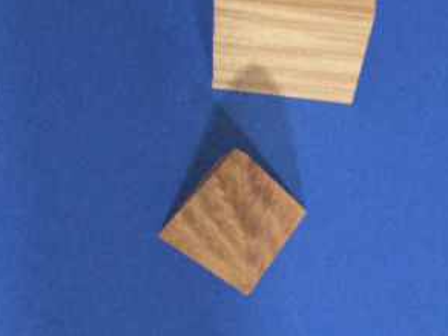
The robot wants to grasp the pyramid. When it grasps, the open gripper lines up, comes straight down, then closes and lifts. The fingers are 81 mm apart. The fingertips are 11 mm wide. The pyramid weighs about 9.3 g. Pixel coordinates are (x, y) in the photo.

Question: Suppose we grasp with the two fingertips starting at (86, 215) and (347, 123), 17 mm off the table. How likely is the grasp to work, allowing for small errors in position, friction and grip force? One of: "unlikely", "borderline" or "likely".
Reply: unlikely
